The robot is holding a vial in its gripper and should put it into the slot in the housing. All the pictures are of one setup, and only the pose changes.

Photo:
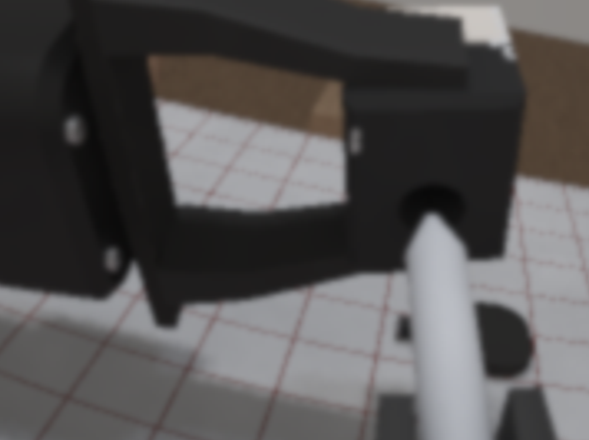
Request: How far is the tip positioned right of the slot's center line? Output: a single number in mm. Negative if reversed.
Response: -0.3
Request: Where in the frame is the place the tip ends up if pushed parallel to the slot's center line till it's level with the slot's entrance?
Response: (430, 210)
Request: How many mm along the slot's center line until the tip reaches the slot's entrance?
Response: 2.6 mm

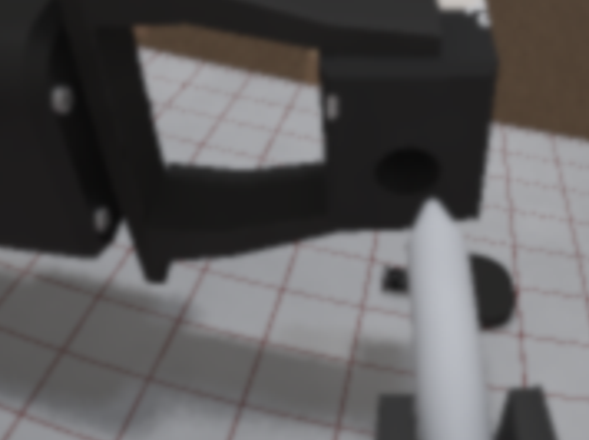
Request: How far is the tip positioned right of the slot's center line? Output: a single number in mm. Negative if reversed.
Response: 4.2
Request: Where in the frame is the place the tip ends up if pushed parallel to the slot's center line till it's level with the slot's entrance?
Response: (428, 166)
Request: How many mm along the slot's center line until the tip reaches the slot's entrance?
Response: 10.7 mm

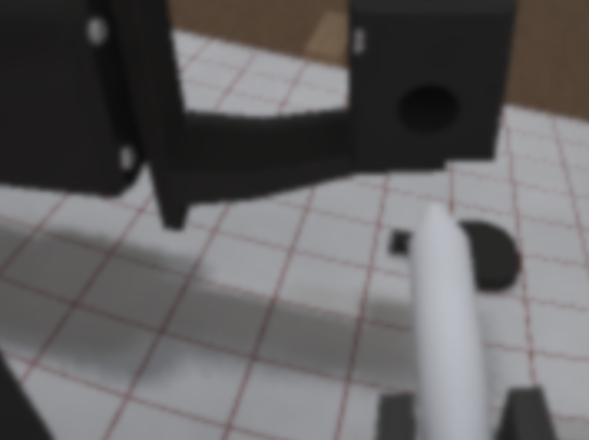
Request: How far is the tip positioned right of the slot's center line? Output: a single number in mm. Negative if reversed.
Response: -0.8
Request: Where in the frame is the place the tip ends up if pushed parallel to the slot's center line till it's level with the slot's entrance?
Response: (426, 125)
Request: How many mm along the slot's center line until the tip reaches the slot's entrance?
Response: 23.4 mm

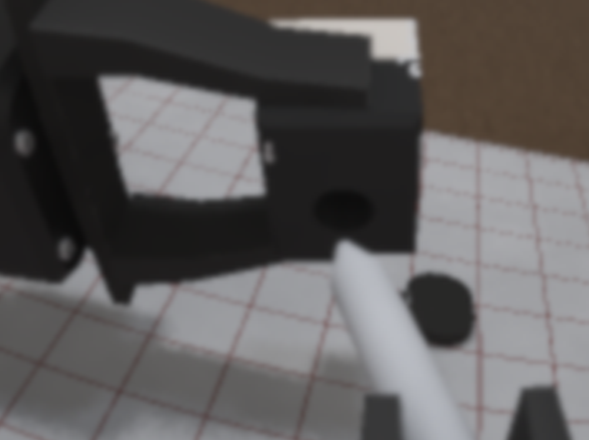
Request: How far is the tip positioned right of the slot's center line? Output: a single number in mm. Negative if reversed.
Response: 0.2
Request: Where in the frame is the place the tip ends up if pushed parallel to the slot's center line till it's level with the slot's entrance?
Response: (345, 189)
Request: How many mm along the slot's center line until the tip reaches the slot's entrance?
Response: 15.9 mm

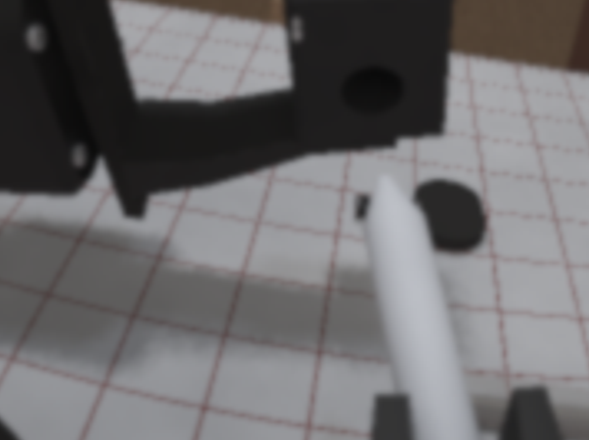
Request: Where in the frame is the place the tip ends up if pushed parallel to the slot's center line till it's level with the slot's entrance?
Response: (372, 82)
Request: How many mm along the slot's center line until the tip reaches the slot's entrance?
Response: 26.6 mm

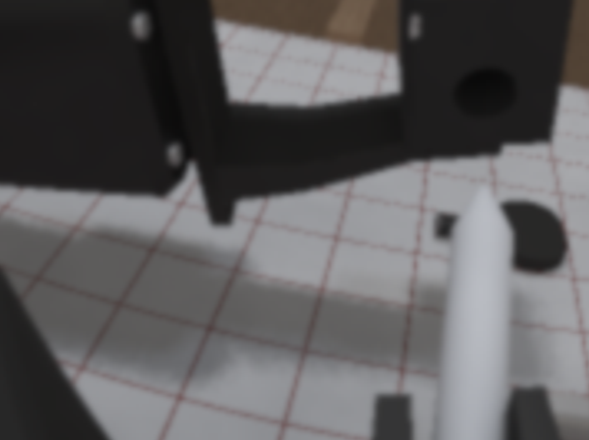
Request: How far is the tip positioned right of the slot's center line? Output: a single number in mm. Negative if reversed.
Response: -3.8
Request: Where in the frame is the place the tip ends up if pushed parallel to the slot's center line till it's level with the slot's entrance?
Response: (471, 114)
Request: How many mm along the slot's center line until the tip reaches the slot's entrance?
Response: 22.0 mm

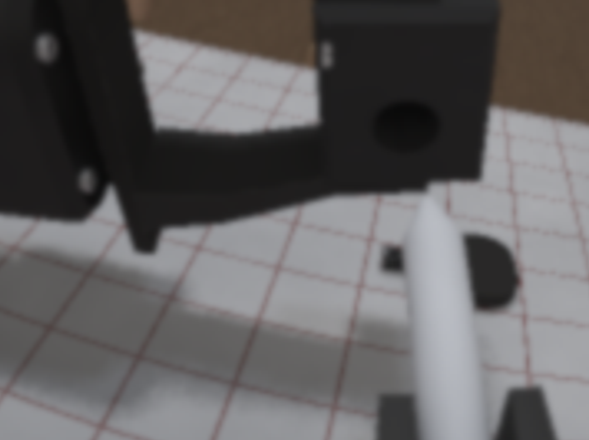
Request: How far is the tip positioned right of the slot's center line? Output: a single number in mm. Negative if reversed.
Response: 3.0
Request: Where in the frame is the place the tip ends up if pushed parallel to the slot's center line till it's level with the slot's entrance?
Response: (424, 159)
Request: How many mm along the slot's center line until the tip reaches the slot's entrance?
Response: 11.4 mm

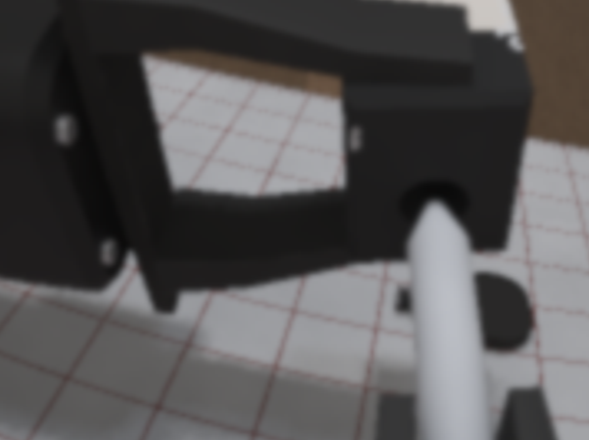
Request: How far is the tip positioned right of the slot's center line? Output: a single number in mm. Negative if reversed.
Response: 0.0
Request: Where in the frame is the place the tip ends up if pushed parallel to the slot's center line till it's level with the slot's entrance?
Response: (434, 204)
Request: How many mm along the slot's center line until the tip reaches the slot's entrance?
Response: 0.4 mm
